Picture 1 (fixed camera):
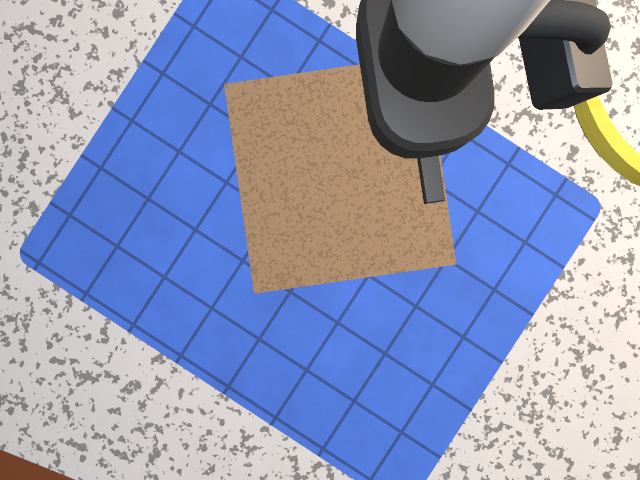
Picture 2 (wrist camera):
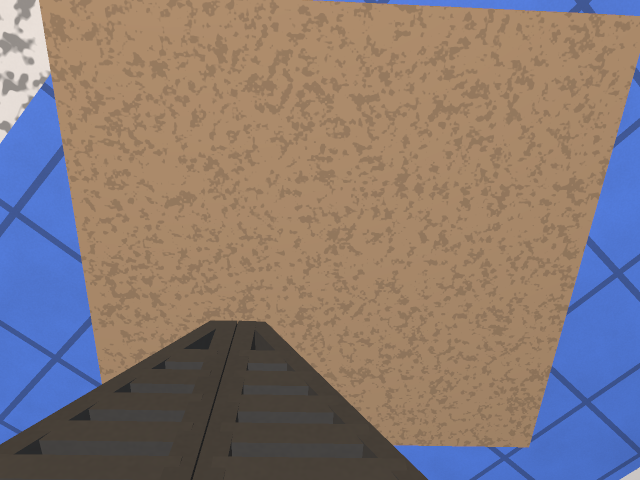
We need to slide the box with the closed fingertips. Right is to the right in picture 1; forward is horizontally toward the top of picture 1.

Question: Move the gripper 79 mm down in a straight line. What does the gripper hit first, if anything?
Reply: Nothing
